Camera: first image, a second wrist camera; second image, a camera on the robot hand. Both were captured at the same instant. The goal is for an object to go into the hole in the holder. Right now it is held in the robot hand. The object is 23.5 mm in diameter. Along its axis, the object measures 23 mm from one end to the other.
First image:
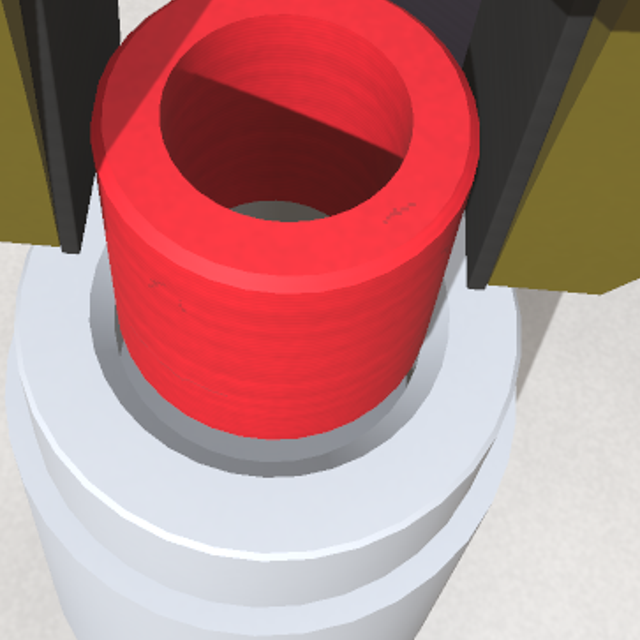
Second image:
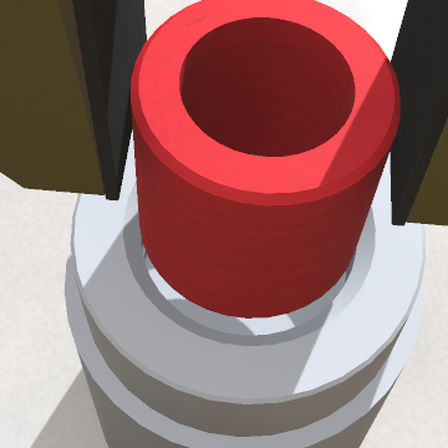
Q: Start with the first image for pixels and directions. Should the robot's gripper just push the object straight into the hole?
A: Yes. It's lined up and straight, so push it straight in.
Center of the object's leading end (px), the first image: [273, 287]
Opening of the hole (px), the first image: [270, 301]
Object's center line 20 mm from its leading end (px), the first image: [284, 137]
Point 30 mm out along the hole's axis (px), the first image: [297, 52]
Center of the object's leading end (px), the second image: [250, 214]
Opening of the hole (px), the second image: [250, 223]
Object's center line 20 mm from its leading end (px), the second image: [265, 101]
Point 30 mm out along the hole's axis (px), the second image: [267, 48]
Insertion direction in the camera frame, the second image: [-0.06, 0.59, 0.81]
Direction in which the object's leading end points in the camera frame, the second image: [-0.08, 0.60, 0.79]
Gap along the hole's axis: 2.1 mm
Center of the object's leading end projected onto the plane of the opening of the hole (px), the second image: [249, 223]
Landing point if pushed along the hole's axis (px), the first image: [272, 301]
